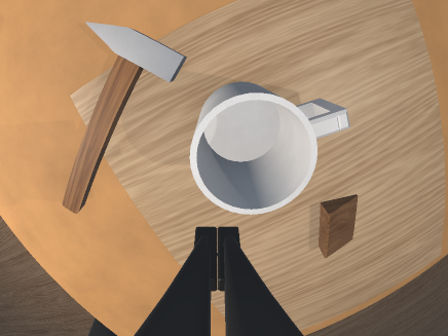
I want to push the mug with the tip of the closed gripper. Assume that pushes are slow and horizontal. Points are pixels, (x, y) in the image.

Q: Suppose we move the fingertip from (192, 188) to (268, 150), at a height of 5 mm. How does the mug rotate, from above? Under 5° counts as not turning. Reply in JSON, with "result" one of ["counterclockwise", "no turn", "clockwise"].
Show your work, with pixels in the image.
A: In the image, it goes mostly right.
The center of mass is at (255, 132). Projected to the push's height, it's at (250, 123).
The push's line passes below the center of mass.
Pushing right, below the center of mass, turns it counterclockwise.
Answer: {"result": "counterclockwise"}
